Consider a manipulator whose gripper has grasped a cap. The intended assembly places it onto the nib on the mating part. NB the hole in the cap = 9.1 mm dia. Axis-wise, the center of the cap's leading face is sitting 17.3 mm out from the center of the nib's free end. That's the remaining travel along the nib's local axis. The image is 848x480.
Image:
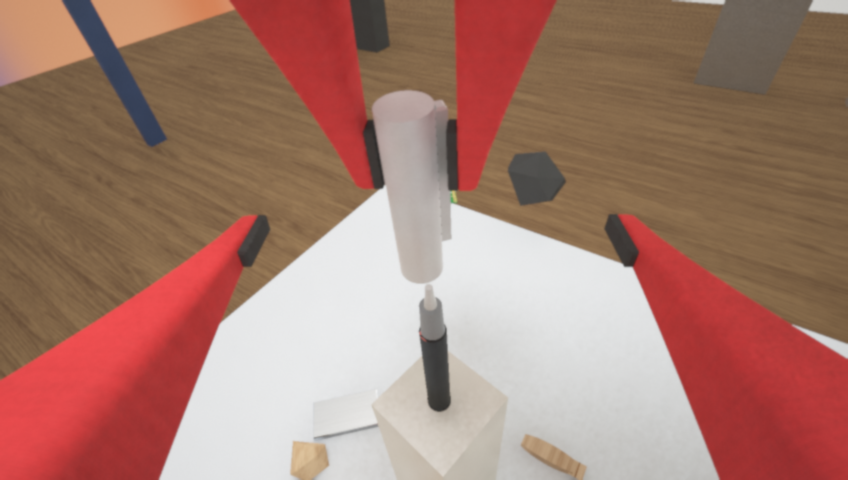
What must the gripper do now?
Tilt the cap's back end 4° to the far side, pivoting on its lower end. Move the cap 1.4 mm right and 7.7 mm to the far side. Then slide it straight on.
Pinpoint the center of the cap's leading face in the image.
(421, 267)
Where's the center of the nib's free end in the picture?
(428, 287)
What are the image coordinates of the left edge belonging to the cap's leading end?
(400, 269)
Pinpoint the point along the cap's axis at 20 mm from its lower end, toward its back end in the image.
(415, 212)
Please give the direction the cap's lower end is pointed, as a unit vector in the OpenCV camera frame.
[0.07, 0.68, 0.73]
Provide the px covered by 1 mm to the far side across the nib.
2.5
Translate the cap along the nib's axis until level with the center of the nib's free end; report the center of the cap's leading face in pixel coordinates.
(426, 307)
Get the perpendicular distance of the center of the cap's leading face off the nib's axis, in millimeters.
7.8 mm
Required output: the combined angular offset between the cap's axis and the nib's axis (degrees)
4°
